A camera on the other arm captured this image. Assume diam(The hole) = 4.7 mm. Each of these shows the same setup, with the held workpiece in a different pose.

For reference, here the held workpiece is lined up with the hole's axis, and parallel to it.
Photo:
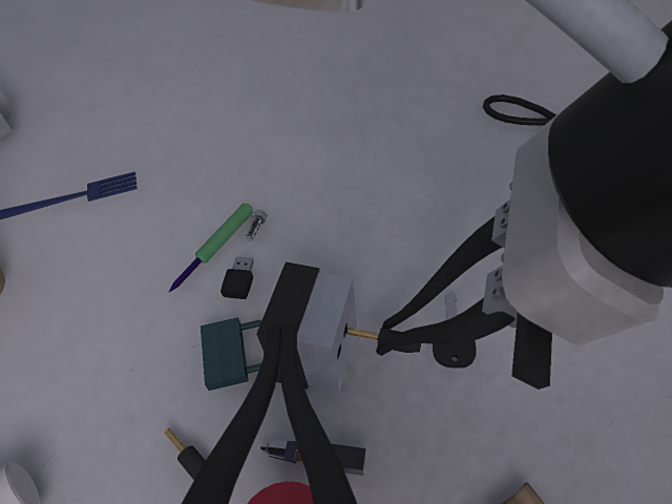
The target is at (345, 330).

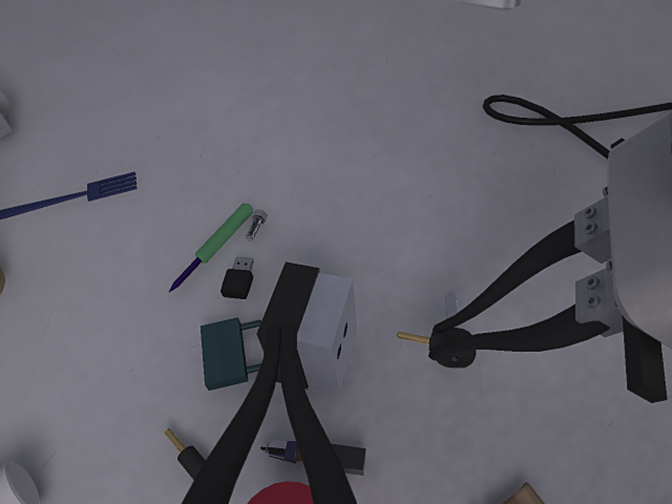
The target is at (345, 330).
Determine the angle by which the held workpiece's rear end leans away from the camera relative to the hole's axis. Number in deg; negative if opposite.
-4
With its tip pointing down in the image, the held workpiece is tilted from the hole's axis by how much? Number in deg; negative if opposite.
0
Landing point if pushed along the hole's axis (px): (346, 324)

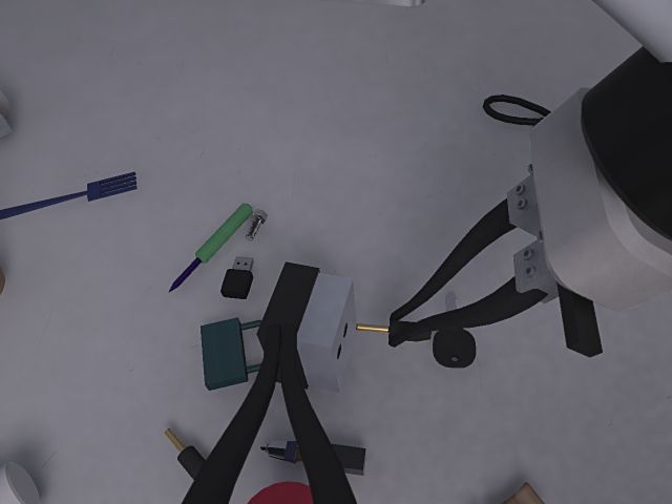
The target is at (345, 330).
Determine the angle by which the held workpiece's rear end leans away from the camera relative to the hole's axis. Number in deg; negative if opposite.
+7
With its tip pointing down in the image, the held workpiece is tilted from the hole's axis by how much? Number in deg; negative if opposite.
+7
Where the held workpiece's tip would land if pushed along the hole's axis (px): (347, 324)

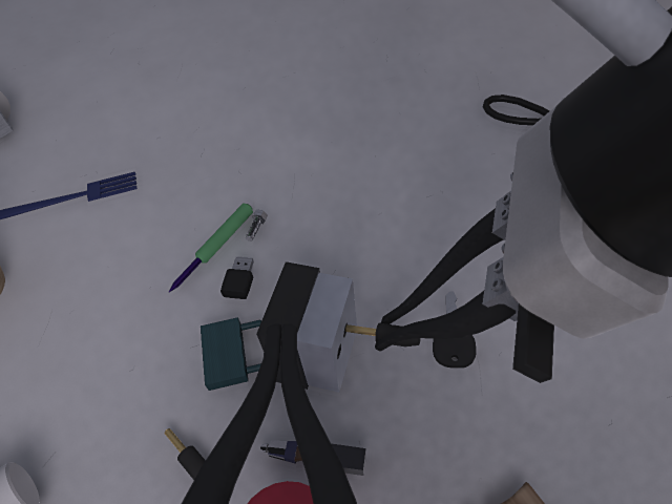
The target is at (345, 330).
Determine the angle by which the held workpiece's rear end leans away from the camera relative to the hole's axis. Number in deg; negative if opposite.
-7
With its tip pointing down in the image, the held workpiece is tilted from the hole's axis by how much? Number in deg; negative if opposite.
+3
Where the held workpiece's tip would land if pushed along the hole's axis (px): (345, 328)

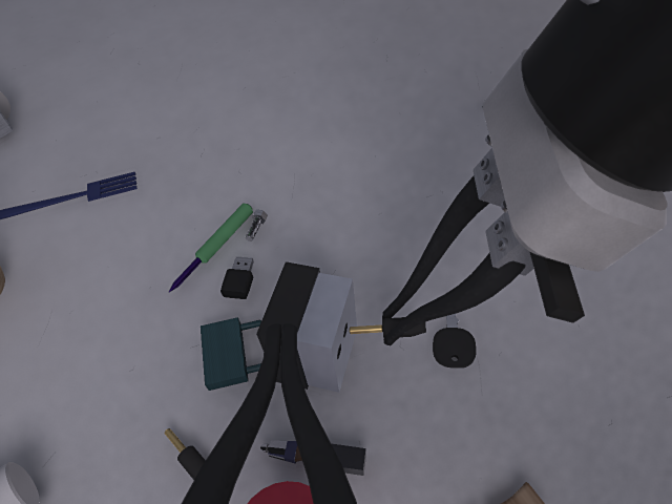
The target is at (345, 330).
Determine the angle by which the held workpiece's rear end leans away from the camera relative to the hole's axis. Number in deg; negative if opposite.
+4
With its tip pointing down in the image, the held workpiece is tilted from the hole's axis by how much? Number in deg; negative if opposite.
+15
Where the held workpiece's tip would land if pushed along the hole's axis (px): (343, 329)
